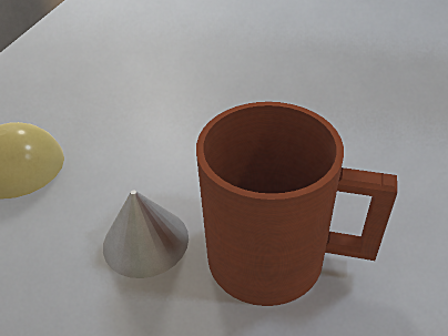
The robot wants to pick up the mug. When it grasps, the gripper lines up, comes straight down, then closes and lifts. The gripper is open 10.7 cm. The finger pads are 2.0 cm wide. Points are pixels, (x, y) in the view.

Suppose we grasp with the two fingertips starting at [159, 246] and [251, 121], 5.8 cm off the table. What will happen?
It slips out as the fingers close.
